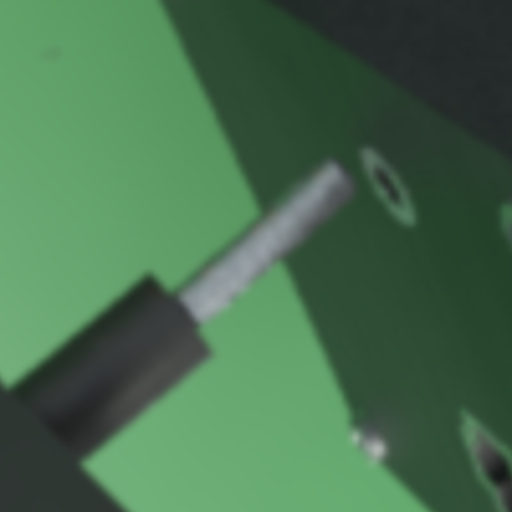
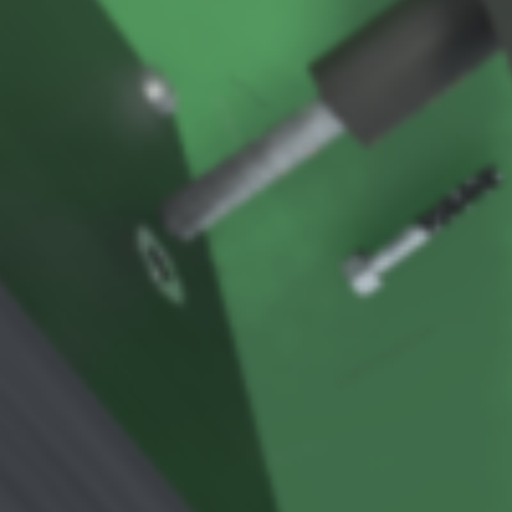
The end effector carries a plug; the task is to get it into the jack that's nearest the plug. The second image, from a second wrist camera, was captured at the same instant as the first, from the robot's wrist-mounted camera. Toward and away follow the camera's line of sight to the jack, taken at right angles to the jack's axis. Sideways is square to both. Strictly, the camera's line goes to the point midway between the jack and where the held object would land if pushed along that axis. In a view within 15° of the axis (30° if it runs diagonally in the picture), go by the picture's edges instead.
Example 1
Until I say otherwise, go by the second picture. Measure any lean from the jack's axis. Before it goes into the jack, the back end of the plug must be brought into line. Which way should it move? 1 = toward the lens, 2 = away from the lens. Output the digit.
2
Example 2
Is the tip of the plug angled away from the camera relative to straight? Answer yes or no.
yes
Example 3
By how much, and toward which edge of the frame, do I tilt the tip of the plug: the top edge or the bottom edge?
6° toward the top edge
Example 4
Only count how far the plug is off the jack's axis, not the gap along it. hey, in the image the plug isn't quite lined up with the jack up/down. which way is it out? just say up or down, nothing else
up
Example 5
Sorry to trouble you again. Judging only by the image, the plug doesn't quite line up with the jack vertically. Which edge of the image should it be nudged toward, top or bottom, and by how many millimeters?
Bottom, 2.7 mm
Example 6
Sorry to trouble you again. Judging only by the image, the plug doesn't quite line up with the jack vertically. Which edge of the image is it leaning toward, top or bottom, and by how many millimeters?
Top, 2.7 mm
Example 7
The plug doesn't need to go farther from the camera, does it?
No, it doesn't.
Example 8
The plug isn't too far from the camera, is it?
Yes, it is.
